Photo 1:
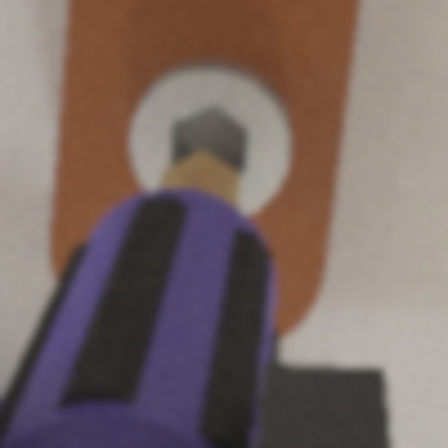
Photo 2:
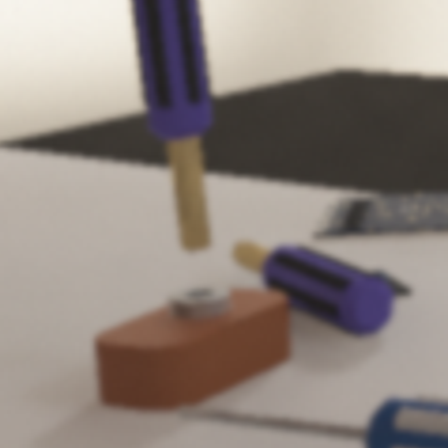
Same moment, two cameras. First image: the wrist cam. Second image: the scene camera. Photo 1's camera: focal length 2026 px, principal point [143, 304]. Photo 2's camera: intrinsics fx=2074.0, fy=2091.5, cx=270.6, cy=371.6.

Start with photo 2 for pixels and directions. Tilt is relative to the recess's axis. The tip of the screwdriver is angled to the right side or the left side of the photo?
It is angled to the right side.

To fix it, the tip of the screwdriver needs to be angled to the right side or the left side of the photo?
It needs to be angled to the left side.

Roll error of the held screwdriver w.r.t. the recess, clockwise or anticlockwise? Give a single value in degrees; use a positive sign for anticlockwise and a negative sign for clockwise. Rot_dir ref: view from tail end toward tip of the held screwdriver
4

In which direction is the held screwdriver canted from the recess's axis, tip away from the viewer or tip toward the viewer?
away

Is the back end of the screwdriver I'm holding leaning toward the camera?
Yes.
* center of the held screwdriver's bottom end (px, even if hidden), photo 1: [201, 191]
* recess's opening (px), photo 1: [209, 147]
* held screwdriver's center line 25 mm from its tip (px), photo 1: [185, 250]
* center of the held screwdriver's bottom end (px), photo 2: [196, 248]
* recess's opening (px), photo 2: [198, 293]
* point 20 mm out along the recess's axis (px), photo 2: [192, 226]
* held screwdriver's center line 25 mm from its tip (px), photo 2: [186, 165]
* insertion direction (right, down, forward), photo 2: [0.08, 0.96, 0.28]
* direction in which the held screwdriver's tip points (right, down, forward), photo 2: [0.11, 0.94, 0.31]
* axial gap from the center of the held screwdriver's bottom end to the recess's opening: 13.2 mm
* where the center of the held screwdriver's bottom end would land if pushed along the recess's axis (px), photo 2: [200, 292]
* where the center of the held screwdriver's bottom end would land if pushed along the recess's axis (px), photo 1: [210, 159]
